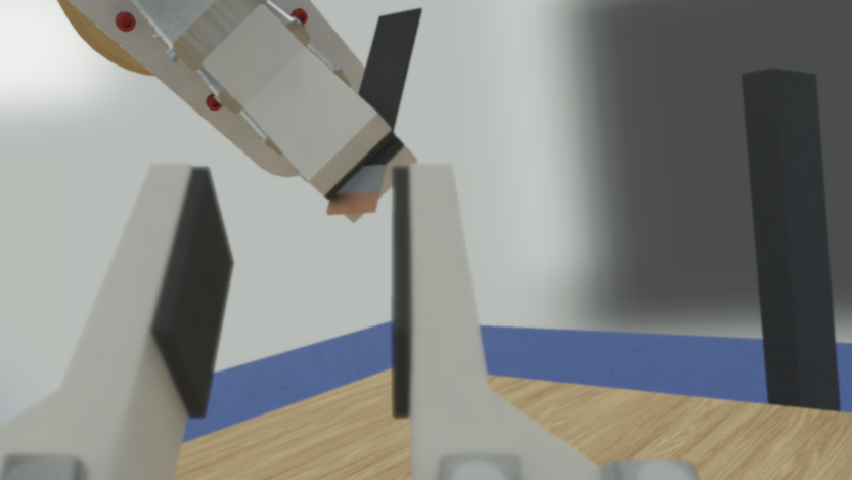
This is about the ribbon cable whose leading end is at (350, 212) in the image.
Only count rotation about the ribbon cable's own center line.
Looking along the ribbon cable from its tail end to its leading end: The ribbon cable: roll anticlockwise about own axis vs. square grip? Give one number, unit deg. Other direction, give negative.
4
